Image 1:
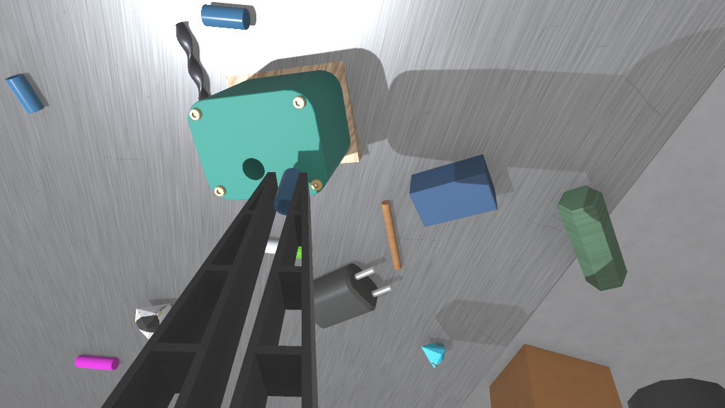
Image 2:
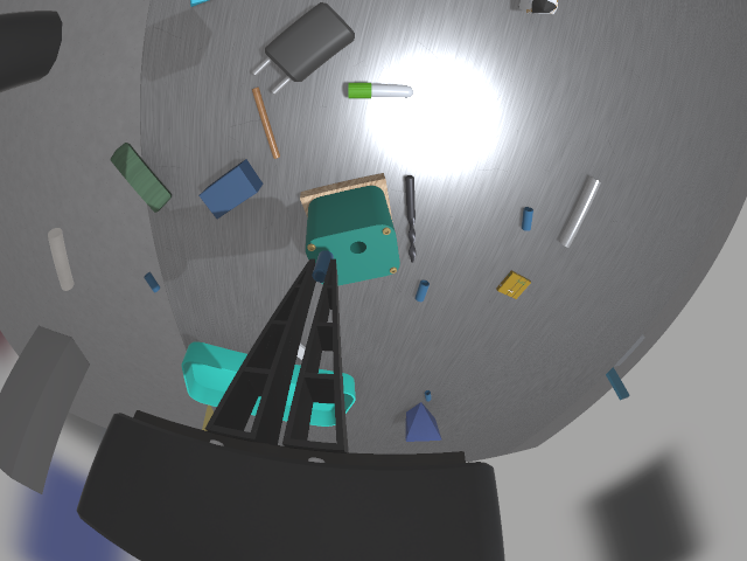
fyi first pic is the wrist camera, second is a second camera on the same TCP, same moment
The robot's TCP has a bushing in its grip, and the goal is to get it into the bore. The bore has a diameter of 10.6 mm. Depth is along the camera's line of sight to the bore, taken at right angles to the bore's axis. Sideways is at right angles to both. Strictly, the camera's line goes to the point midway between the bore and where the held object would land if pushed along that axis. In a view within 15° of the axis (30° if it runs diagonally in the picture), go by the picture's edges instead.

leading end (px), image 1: (293, 177)
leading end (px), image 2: (326, 256)
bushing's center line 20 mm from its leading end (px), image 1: (285, 206)
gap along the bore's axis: 5.4 mm
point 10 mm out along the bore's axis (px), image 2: (359, 258)
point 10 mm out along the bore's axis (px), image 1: (243, 177)
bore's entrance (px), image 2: (358, 247)
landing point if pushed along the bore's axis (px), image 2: (326, 251)
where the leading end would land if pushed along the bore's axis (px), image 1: (297, 172)

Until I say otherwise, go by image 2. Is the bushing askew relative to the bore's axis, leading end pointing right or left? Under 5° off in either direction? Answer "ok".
right
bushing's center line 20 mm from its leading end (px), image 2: (320, 276)

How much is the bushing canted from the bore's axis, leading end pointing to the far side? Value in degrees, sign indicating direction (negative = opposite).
11
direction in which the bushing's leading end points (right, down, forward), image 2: [0.03, -0.61, 0.79]
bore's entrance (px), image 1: (253, 169)

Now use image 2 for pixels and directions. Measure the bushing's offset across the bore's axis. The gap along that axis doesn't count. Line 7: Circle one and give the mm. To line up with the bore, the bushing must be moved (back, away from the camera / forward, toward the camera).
Forward, toward the camera, 0.8 mm

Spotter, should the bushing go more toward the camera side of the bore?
Yes

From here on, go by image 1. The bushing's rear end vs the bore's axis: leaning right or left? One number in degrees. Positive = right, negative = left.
14
